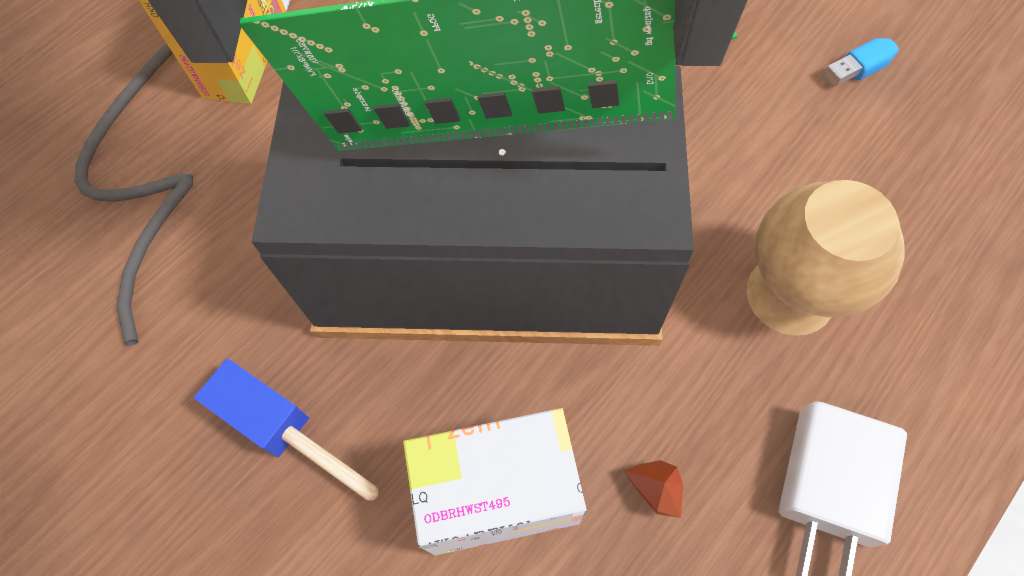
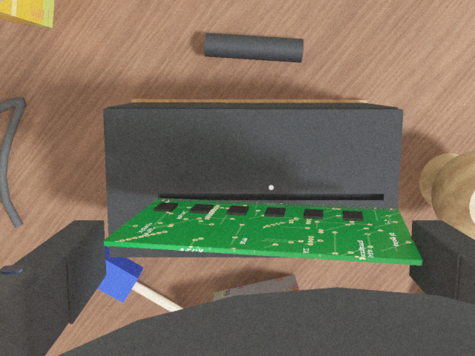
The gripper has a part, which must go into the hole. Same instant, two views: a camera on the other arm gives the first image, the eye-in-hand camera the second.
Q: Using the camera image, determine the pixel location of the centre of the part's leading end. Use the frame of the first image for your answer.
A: (499,133)
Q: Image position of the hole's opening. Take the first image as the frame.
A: (501,164)
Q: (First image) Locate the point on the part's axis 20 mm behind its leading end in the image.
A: (481,89)
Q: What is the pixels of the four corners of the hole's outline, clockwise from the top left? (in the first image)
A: (345,158), (661,162), (661,170), (343,166)
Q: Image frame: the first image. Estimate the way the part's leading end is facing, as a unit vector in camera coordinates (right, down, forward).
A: [0.21, 0.36, 0.91]
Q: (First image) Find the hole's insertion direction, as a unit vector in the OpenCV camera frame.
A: [0.03, 0.40, 0.92]
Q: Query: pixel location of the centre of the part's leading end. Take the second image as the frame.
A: (273,204)
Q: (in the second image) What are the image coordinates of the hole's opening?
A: (271,197)
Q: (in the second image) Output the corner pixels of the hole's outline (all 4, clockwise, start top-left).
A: (161,193), (380,194), (380,200), (161,200)
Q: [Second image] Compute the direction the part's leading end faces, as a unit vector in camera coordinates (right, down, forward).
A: [0.18, -0.20, 0.96]
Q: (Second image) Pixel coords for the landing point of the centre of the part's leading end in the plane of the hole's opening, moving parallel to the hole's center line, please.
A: (271,196)
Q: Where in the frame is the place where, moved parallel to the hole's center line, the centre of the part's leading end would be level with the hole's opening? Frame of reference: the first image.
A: (501,164)
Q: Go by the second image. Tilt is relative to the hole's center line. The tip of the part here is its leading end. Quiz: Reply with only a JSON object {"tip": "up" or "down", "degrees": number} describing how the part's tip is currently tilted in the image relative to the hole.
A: {"tip": "up", "degrees": 2}
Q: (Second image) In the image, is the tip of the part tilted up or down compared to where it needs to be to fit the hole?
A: up
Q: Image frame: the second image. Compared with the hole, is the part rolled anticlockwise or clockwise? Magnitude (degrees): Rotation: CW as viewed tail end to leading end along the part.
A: 0°
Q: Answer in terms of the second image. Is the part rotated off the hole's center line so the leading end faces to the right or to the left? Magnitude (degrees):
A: right, 10°
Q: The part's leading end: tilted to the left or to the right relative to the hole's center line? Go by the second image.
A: right
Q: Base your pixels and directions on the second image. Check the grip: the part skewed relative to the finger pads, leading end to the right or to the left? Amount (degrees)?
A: right, 10°
